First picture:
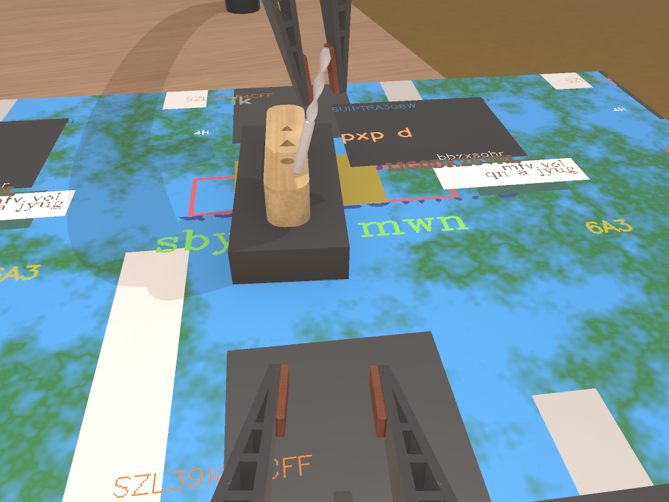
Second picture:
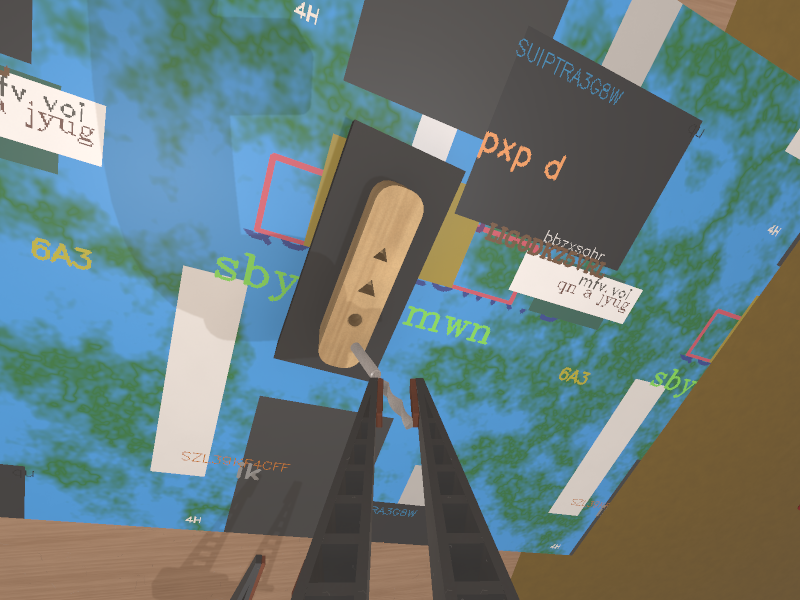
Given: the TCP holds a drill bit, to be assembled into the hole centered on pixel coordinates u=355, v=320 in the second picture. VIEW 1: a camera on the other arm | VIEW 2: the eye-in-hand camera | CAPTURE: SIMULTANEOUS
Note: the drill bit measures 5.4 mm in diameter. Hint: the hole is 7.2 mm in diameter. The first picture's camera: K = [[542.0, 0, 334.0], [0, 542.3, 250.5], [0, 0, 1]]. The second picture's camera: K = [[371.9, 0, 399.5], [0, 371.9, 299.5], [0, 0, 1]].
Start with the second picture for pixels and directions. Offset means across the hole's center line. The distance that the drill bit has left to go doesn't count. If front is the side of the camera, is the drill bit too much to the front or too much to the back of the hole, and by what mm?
Too much to the back, 14.8 mm.
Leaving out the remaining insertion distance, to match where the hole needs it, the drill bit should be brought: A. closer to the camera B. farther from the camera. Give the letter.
A
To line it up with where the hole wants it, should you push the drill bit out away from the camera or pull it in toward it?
Pull in
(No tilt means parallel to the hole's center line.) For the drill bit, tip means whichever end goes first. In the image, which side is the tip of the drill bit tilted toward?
Left
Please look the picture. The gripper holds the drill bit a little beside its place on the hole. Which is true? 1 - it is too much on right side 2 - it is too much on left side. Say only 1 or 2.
2
